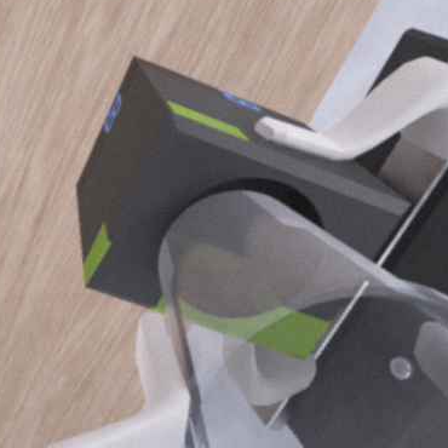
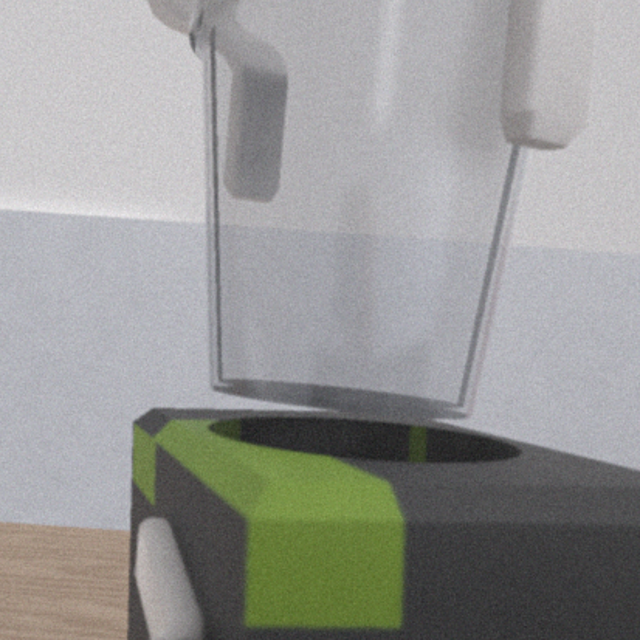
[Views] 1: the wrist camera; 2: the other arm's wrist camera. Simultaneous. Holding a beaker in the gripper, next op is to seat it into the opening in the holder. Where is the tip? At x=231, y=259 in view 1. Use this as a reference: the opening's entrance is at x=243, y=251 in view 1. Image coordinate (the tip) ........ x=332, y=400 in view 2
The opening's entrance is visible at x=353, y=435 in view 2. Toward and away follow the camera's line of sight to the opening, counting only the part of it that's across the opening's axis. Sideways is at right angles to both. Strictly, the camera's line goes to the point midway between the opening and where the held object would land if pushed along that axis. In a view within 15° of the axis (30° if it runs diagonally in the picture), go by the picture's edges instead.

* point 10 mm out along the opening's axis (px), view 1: x=260, y=279
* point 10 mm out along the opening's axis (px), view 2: x=355, y=347
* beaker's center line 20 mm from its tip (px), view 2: x=347, y=231
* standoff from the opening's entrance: 4 mm
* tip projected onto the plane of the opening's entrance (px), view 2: x=331, y=430
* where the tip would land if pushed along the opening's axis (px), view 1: x=226, y=250

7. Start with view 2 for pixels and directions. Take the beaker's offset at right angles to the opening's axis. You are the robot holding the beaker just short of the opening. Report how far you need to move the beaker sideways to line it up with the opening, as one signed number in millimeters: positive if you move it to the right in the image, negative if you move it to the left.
+2 mm

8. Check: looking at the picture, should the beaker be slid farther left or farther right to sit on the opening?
Farther right

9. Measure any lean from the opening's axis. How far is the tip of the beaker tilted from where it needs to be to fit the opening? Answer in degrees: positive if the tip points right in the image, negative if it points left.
-3°

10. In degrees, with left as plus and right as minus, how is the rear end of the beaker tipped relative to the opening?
-3°

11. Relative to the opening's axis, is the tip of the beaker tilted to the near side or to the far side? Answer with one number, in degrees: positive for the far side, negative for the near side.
-1

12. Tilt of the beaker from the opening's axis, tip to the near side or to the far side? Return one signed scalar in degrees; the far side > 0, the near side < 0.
-1

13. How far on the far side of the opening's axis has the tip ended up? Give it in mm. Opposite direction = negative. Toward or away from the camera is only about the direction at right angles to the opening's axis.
3

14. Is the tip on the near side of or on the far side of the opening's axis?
far side
